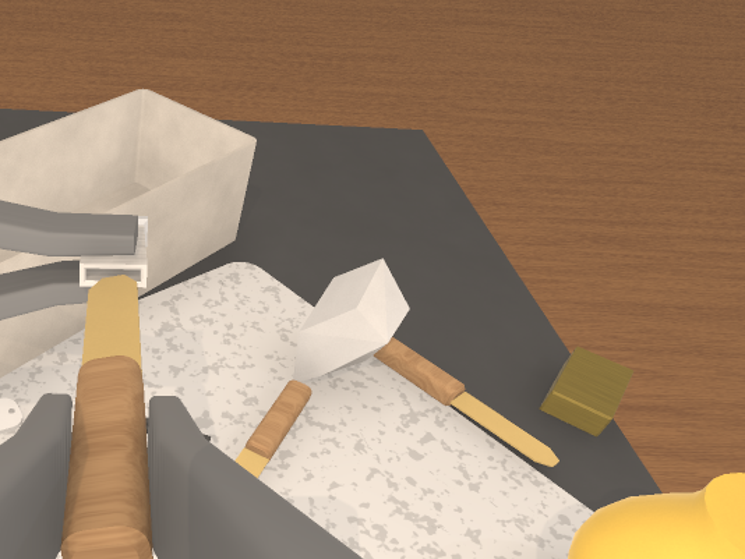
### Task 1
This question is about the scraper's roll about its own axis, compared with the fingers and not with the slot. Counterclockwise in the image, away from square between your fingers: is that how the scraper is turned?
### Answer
Yes
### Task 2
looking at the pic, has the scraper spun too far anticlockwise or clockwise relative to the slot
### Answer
anticlockwise
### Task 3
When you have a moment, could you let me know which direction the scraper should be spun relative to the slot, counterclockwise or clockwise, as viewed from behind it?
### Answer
Clockwise
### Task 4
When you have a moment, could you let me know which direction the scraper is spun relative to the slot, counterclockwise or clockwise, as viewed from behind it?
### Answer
Counterclockwise
